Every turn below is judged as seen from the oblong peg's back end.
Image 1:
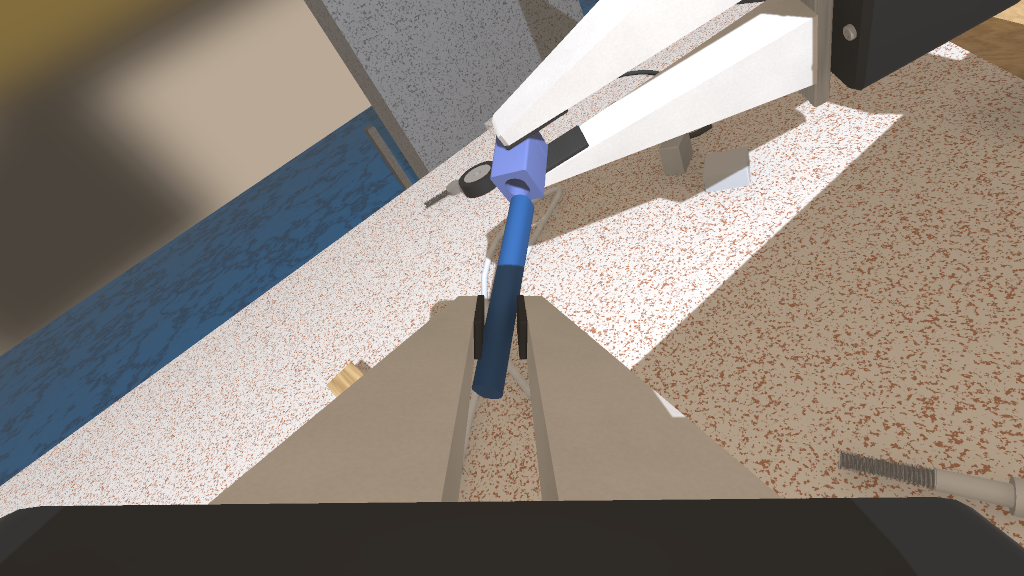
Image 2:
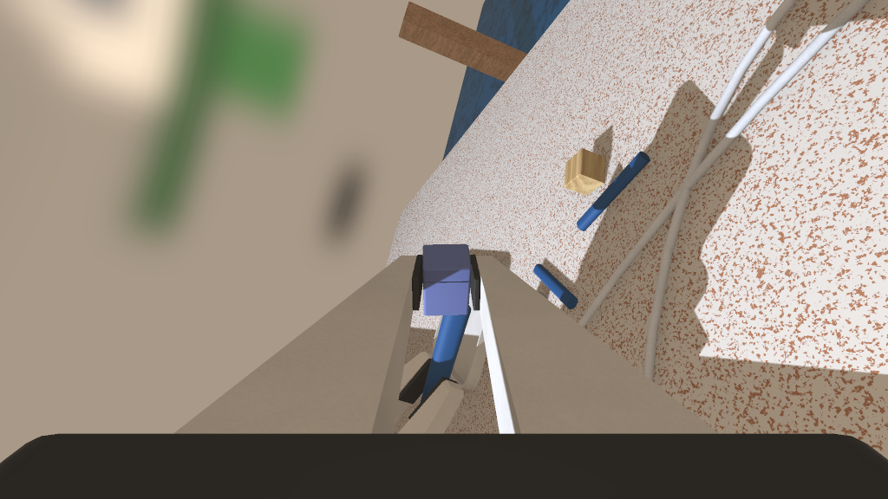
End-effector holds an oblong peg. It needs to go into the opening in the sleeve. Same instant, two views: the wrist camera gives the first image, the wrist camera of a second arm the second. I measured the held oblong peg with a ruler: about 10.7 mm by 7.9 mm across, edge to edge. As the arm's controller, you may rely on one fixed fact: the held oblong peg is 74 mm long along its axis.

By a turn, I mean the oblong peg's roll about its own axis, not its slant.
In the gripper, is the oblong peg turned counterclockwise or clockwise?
Counterclockwise
